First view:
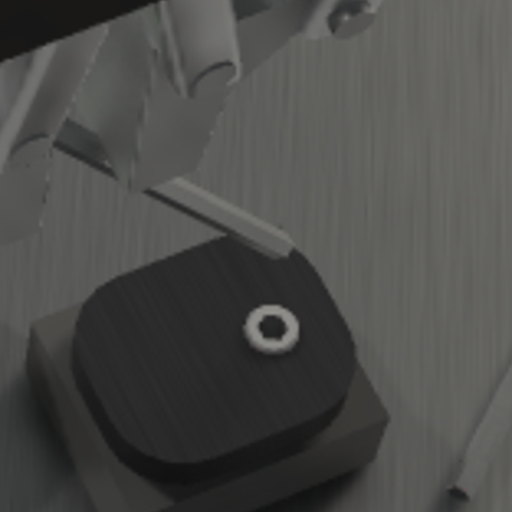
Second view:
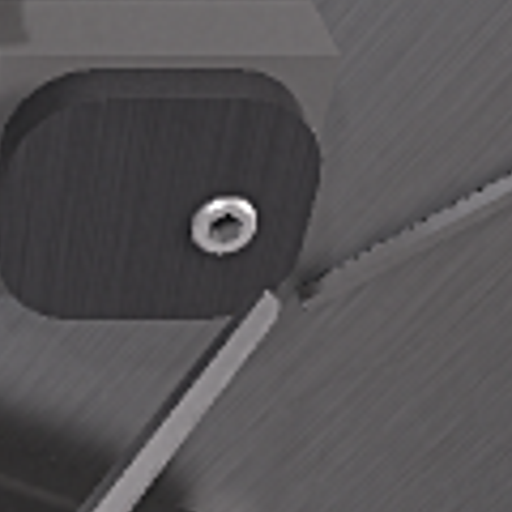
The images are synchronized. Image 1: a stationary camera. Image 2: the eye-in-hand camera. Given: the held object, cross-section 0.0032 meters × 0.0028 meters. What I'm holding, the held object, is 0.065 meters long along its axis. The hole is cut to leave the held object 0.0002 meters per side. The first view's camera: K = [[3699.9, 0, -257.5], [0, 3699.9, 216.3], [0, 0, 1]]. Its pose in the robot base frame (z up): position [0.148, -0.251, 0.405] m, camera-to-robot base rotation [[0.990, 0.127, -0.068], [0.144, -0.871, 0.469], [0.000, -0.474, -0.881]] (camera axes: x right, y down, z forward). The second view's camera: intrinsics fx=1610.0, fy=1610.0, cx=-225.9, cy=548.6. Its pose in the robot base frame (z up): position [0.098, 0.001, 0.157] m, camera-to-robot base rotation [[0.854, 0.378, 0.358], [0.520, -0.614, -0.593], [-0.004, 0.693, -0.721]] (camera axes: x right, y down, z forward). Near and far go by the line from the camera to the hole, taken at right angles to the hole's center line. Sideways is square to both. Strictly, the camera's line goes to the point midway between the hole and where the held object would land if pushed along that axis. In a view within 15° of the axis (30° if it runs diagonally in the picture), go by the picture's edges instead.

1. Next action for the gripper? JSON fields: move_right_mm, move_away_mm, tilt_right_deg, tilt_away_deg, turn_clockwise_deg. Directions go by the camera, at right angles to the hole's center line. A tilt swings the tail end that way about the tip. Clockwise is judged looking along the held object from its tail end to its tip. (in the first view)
{"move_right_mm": 1.6, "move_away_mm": -1.8, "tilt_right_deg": 25, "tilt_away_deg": 23, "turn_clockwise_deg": 1}
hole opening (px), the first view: (272, 327)
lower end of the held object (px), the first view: (281, 246)
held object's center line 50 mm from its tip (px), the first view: (89, 147)
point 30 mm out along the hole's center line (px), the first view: (307, 204)
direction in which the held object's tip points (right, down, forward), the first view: [0.51, 0.21, 0.83]
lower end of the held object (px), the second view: (265, 304)
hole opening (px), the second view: (225, 229)
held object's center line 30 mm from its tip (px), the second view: (124, 484)
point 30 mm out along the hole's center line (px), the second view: (294, 421)
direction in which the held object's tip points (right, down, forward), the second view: [0.56, -0.57, 0.60]
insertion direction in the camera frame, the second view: [0.00, -0.69, 0.72]
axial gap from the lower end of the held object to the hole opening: 16 mm
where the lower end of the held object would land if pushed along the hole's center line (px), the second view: (229, 208)
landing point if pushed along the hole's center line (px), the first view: (263, 310)
